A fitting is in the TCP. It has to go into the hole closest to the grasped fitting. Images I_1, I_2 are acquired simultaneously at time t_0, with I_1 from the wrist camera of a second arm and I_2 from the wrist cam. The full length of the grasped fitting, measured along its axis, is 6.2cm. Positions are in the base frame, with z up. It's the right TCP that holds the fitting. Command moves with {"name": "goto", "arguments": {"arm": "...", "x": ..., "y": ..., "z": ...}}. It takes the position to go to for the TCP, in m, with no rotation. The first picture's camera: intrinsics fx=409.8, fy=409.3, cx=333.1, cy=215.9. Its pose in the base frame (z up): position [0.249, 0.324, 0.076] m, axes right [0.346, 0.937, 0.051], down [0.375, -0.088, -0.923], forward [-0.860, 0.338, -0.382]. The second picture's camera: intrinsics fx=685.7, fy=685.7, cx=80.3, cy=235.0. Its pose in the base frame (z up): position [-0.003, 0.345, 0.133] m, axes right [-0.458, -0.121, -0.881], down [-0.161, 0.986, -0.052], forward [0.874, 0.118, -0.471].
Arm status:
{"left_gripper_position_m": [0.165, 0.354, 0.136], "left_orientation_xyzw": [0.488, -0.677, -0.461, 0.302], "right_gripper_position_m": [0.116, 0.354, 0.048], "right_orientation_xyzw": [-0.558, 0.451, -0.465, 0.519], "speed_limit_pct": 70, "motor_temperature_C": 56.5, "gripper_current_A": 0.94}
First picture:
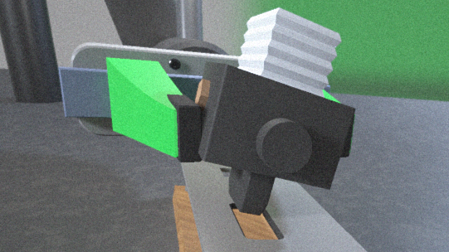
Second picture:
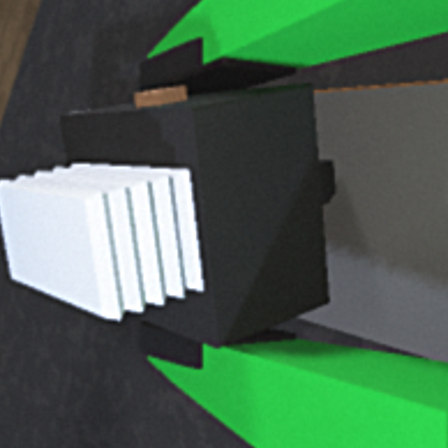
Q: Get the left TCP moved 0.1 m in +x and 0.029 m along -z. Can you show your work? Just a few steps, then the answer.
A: Now at [0.165, 0.354, 0.136]
Move by [0.100, 0.000, -0.029]
x: 0.165 + 0.100 = 0.265
y: 0.354 + 0.000 = 0.354
z: 0.136 - 0.029 = 0.107
Answer: {"name": "goto", "arguments": {"arm": "left", "x": 0.265, "y": 0.354, "z": 0.107}}
